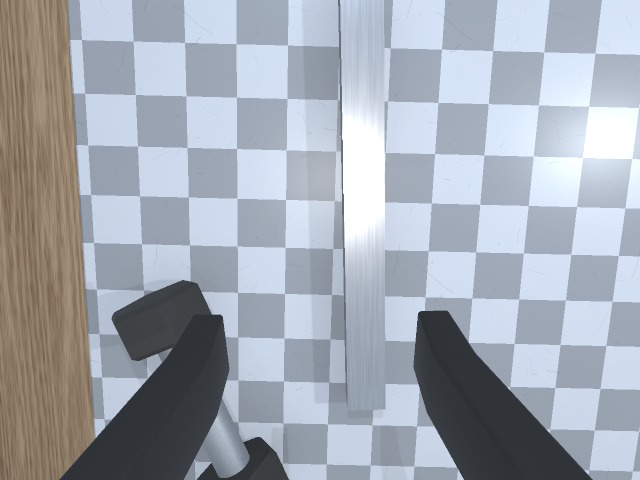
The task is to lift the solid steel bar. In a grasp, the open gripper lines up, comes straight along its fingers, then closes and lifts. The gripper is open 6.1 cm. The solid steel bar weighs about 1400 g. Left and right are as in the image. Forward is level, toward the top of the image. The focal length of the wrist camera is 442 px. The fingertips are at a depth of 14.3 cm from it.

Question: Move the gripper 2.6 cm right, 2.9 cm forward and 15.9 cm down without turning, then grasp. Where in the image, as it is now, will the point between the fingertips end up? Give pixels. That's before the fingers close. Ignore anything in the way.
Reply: (359, 207)

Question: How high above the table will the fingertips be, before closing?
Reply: 1.0 cm

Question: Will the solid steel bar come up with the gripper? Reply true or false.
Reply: true

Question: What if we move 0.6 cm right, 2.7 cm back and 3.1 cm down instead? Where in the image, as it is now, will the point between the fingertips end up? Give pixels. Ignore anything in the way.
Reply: (336, 376)
